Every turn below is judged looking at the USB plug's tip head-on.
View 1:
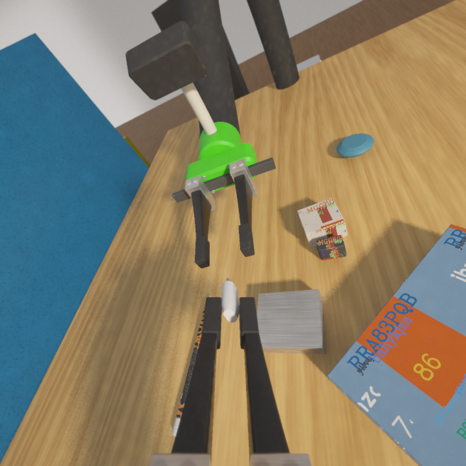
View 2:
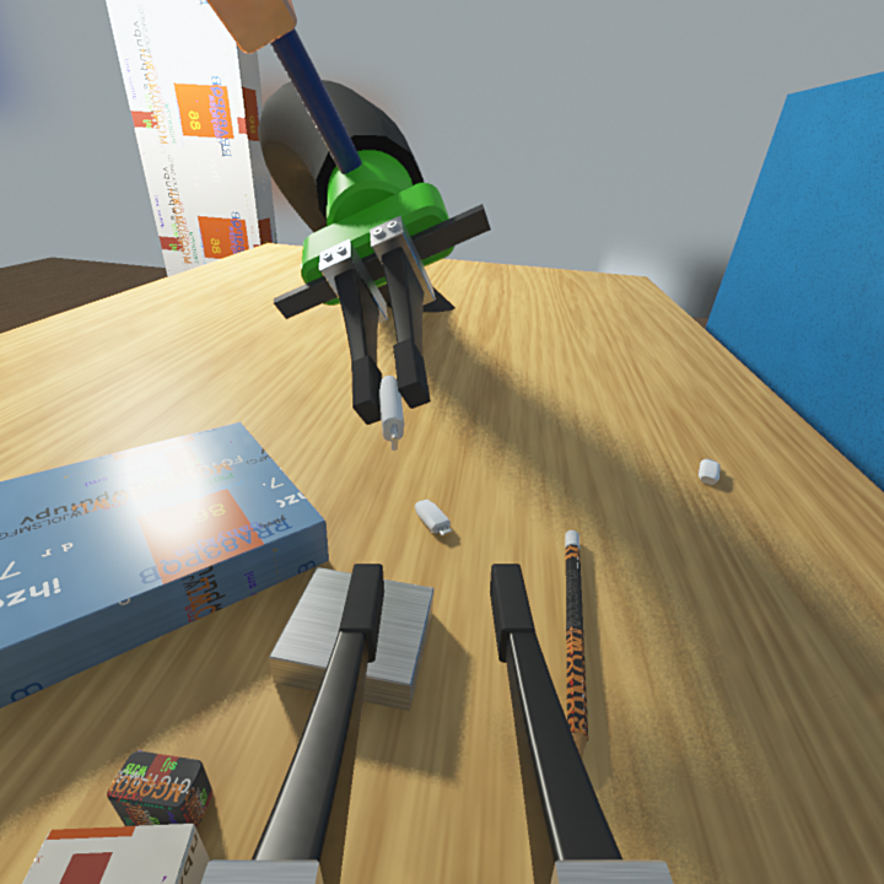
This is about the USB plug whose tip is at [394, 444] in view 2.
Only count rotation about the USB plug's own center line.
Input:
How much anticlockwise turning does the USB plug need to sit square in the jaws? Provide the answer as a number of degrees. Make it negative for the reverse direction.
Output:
+27.5

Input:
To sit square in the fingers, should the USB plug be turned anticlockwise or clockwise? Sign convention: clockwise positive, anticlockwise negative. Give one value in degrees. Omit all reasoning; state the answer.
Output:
-27.5
